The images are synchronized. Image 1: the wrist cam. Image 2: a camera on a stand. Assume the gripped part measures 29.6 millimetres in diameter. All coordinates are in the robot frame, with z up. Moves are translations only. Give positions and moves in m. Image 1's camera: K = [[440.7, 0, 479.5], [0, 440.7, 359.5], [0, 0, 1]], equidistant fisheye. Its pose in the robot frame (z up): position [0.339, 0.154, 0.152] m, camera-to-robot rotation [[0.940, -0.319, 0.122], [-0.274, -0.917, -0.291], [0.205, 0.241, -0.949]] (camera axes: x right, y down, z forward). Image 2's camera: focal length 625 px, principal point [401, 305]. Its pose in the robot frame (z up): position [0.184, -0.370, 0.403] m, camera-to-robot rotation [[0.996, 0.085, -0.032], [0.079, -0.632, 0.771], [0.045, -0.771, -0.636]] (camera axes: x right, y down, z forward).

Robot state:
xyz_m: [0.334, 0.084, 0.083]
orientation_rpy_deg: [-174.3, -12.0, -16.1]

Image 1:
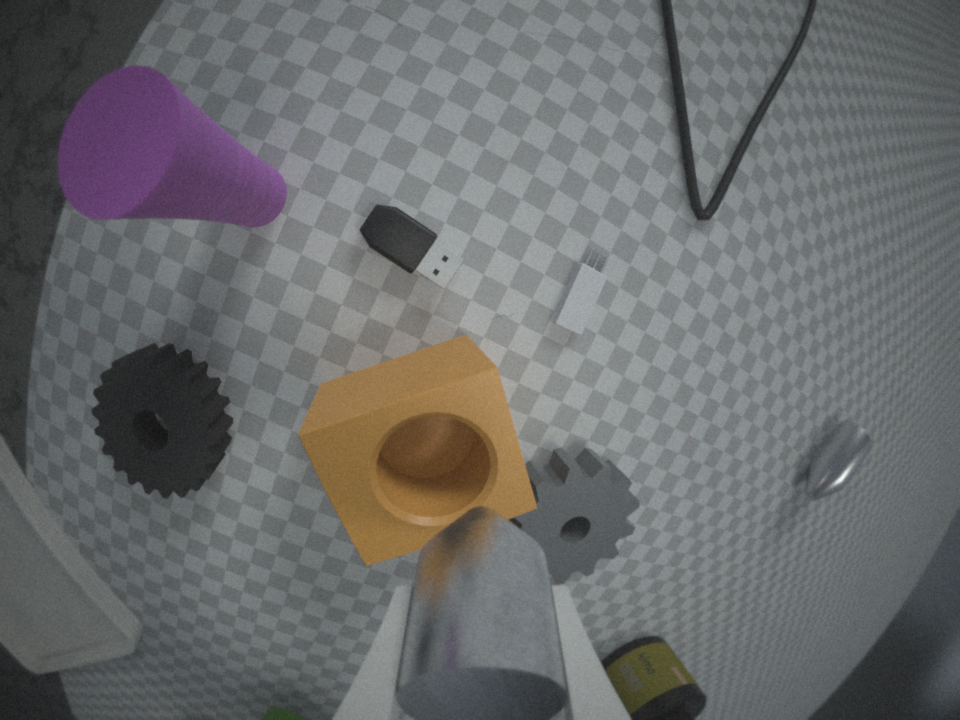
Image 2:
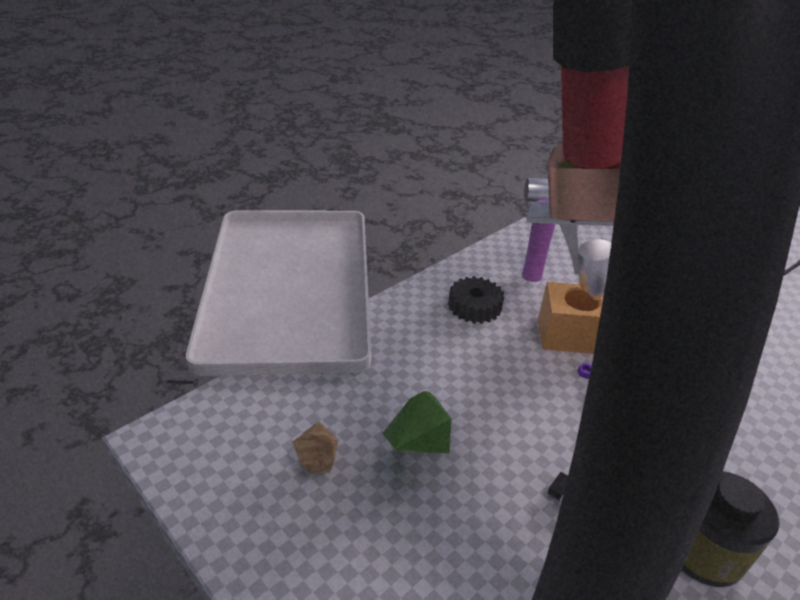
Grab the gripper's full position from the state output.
[0.334, 0.084, 0.083]
